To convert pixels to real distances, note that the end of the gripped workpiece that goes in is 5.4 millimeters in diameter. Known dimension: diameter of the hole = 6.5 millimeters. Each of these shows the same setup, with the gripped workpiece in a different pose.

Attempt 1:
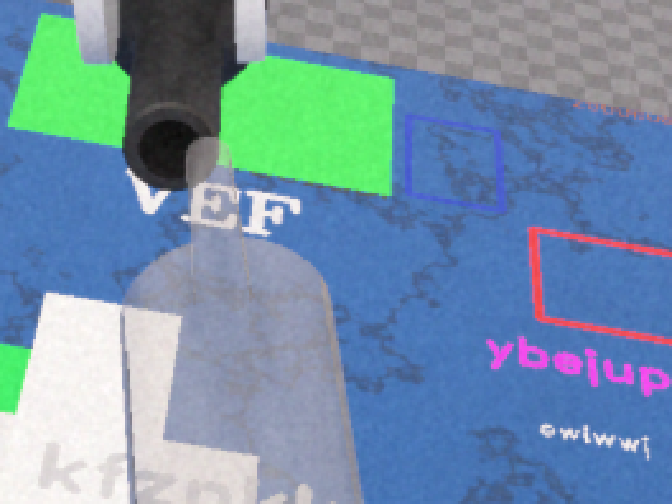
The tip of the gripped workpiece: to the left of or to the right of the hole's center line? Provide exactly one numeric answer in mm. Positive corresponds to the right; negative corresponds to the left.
3.7
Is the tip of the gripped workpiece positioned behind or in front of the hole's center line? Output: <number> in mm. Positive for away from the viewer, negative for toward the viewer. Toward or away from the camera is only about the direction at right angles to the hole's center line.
-0.3
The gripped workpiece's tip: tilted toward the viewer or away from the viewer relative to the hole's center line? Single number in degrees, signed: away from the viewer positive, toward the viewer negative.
-8.3
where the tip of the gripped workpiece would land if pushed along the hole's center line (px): (208, 149)

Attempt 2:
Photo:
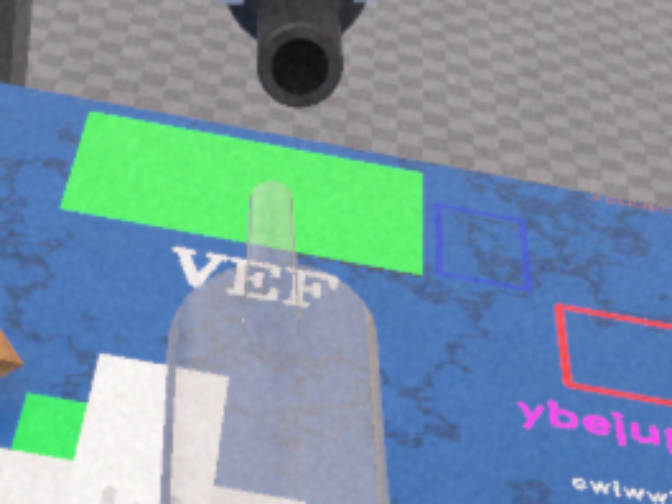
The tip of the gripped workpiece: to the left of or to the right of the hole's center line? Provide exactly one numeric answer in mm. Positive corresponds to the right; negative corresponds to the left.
-3.4
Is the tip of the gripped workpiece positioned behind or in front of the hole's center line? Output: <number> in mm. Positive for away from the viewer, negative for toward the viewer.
2.9
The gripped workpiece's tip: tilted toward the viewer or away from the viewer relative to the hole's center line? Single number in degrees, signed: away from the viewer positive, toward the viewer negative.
-9.0
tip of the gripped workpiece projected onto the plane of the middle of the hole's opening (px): (270, 93)

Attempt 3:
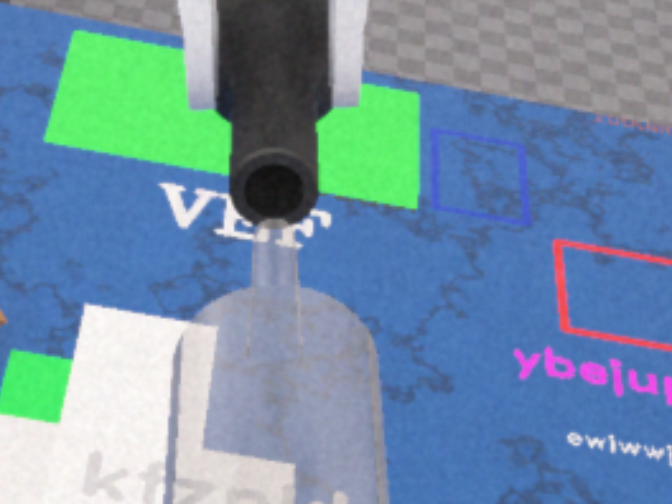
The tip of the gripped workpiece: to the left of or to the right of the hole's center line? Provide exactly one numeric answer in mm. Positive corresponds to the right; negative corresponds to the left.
0.0
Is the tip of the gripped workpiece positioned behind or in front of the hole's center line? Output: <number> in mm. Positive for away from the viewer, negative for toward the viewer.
0.0
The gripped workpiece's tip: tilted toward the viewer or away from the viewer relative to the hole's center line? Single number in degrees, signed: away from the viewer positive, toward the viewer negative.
0.0
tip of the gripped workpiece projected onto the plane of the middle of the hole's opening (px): (274, 191)

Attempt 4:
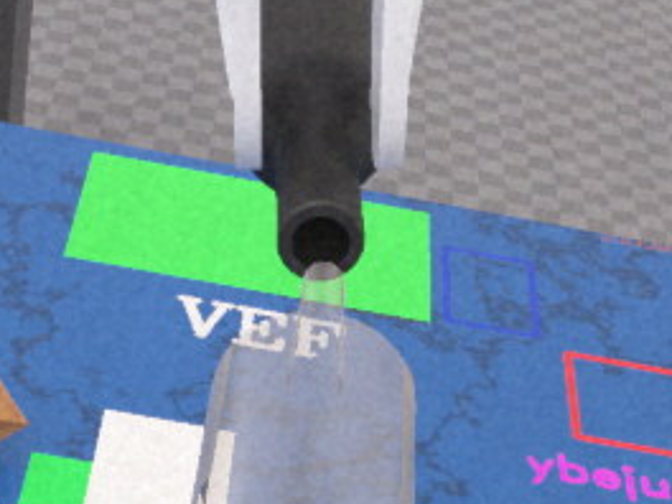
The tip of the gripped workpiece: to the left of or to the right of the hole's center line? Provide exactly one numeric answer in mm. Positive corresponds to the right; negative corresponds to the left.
0.2
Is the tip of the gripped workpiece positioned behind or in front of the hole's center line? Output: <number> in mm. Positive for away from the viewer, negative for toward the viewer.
-0.2
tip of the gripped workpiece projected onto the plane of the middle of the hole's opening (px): (322, 241)

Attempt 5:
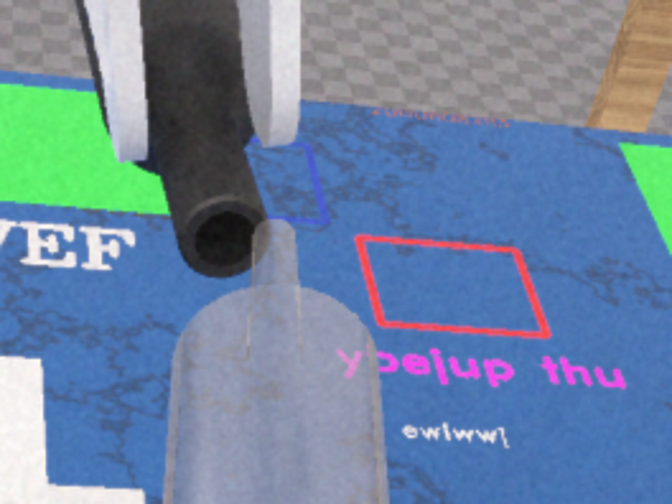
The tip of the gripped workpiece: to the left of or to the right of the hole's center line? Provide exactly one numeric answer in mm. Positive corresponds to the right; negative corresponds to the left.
4.9
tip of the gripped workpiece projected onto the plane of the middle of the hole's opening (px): (273, 234)

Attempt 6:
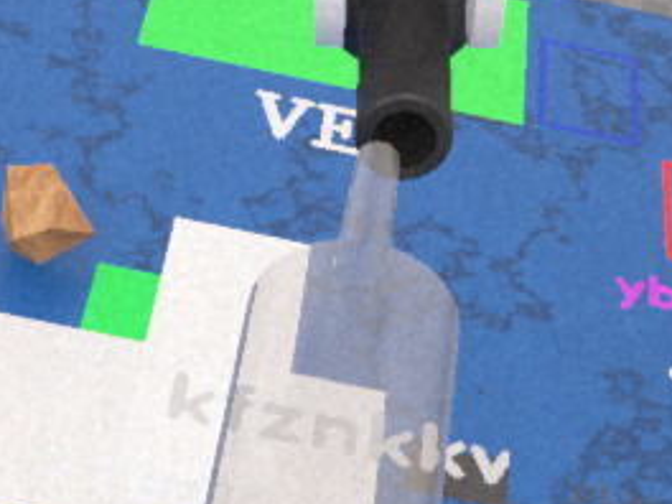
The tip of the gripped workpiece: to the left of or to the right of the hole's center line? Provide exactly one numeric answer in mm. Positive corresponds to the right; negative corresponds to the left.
-2.5
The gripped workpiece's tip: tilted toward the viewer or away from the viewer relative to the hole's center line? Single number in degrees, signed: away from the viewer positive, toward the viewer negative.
-4.8
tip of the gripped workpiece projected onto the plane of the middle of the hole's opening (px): (378, 139)

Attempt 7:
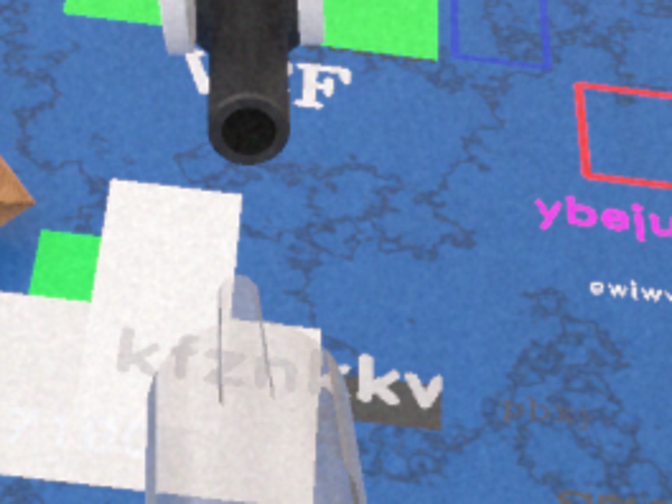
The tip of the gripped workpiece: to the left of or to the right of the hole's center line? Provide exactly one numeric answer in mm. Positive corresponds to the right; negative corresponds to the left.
-1.1
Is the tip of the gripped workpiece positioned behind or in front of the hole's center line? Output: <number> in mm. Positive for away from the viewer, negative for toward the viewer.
-0.3
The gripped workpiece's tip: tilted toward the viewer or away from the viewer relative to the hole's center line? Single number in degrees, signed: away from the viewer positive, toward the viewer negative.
11.5
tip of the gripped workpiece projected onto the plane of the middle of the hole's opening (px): (239, 129)

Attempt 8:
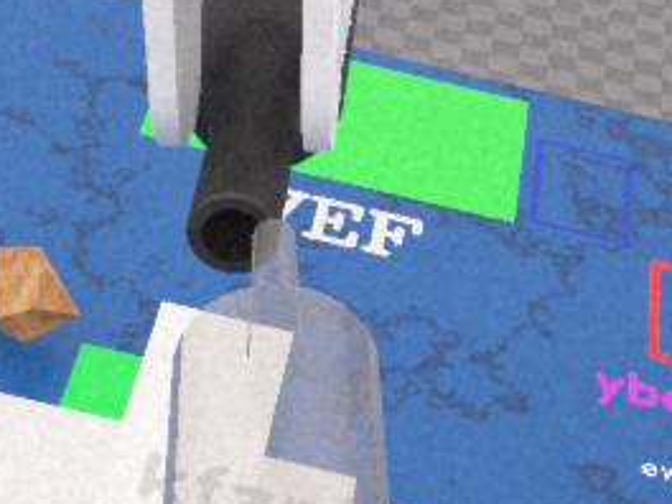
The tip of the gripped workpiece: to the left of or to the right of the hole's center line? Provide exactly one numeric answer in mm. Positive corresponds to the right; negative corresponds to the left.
4.4
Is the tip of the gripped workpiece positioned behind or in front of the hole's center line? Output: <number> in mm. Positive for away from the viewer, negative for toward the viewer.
-1.6
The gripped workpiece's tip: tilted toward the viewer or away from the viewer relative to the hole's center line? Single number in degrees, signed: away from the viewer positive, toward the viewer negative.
1.6
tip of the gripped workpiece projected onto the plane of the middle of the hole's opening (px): (275, 231)
